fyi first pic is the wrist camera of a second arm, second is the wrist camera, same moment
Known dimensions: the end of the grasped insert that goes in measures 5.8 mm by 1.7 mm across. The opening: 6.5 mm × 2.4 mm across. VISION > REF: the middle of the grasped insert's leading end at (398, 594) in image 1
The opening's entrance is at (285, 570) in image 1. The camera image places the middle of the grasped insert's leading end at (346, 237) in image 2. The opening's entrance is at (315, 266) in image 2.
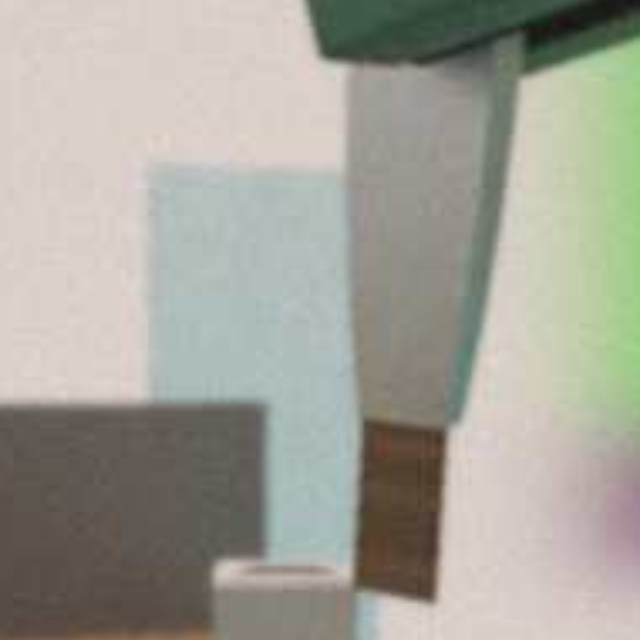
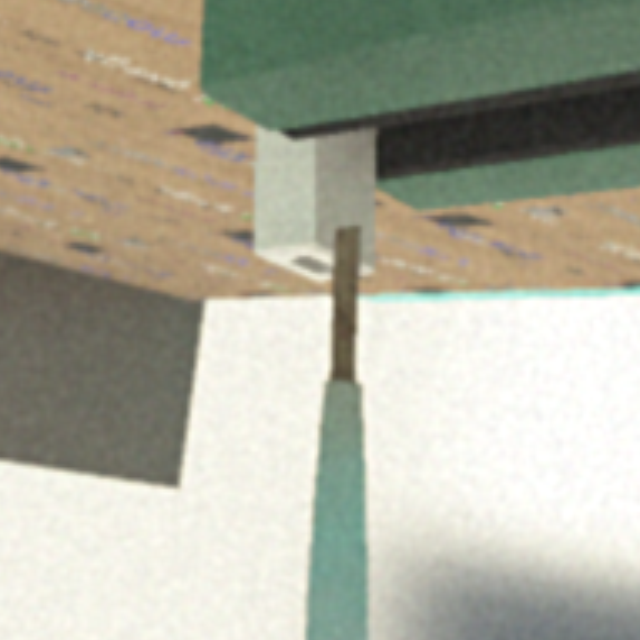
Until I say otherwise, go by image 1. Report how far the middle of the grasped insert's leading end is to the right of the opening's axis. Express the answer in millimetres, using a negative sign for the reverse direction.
7
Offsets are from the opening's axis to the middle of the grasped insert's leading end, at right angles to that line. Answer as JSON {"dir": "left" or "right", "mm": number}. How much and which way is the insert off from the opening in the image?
{"dir": "right", "mm": 7}
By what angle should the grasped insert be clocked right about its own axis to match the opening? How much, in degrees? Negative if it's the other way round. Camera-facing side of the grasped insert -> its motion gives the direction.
32
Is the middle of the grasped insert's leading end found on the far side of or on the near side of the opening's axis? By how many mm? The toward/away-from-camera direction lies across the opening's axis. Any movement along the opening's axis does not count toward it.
Near side, 6 mm
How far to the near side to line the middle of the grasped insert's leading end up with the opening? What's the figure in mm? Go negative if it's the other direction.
-6
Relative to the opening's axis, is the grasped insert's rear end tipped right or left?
Right
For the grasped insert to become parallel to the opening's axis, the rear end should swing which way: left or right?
Left
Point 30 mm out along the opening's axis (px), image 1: (288, 104)
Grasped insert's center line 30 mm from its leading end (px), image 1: (431, 98)
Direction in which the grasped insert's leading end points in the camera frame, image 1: [-0.04, 0.98, 0.19]
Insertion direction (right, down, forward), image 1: [0.00, 0.98, 0.19]
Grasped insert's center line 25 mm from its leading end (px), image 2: (335, 595)
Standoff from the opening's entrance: 0 mm
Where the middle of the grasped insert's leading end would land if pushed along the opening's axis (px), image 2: (346, 233)
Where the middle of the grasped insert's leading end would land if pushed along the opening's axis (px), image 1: (398, 598)
